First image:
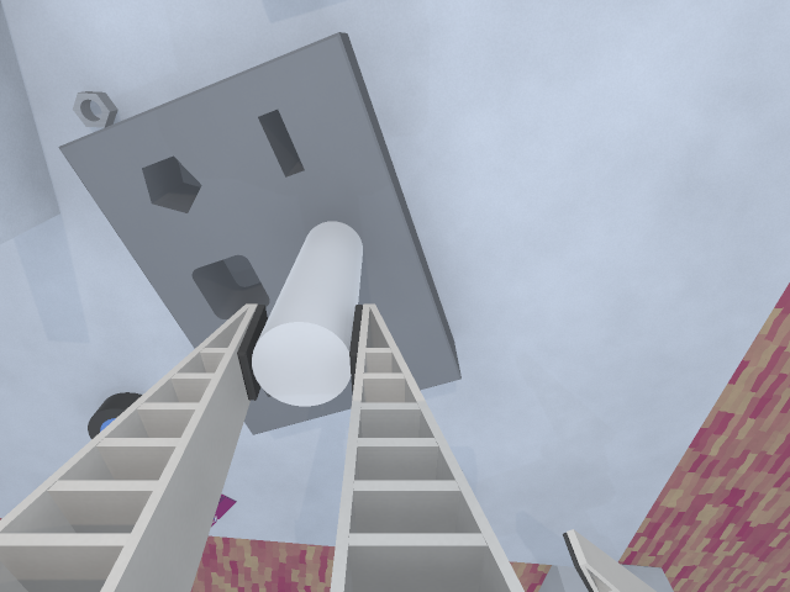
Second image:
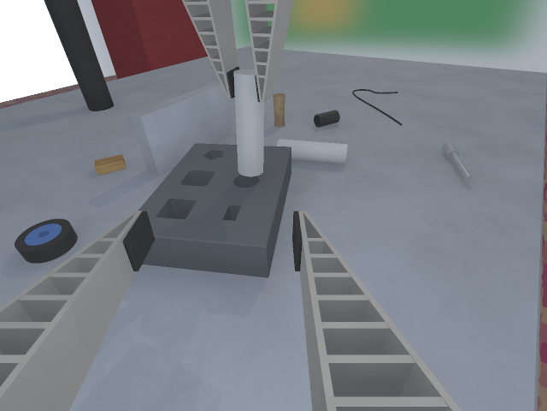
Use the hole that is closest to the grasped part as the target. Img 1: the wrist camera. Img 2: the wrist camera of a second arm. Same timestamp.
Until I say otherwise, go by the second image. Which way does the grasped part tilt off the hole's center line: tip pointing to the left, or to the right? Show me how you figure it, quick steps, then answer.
Tip at (250, 170)
50 mm back along its center line: (249, 115)
If it were straight, that would be at (245, 116)
The difference has a component of 4.4 px to the right
At about 1.25 px/mm, that's 4.4 / 1.25 = 3.5 mm
Its tail end leans asin(3.5 / 50) = 4° that way, so its tip points to the left
Answer: Left
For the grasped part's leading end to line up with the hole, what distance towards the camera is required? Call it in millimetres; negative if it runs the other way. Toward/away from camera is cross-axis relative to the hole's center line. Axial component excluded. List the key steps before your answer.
The second image: tip at (250, 170), hole at (246, 180)
The first image: tip at (333, 249), hole at (332, 255)
Let g be the gap along the axis, d the offset away from the second image's camera, and s the offset to the right in the second image
s ≈ 5.1 mm
In the second image it looks 8.5 mm out along the axis: 0.85 g + 0.53 d - 0.01 s = 8.5
In the first image it looks 0.0 mm across the axis (right is positive): -0.81 d + 0.59 s = 0.0
Solving: g = 7.7 mm, d = 3.7 mm
Answer: 3.7
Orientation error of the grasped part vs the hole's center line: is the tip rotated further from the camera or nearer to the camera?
Nearer
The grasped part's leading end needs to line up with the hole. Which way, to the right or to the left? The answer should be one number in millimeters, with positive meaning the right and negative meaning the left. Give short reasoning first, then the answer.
Tip at (250, 170), hole at (246, 180)
Gap along the axis ≈ 7.8 mm
Pushed straight in, it lands at (251, 178)
Its miss has a component of 5.6 px to the right
Scale that way ≈ 1.1 px/mm
Offset = 5.6 / 1.1 = 5.1 mm
Answer: -5.1
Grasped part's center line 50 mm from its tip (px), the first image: (318, 305)
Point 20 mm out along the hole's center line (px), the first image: (325, 277)
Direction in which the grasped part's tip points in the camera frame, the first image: [-0.03, -0.41, 0.91]
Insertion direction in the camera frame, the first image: [0.00, -0.48, 0.88]
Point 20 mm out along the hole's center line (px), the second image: (244, 161)
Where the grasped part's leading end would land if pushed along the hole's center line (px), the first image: (336, 242)
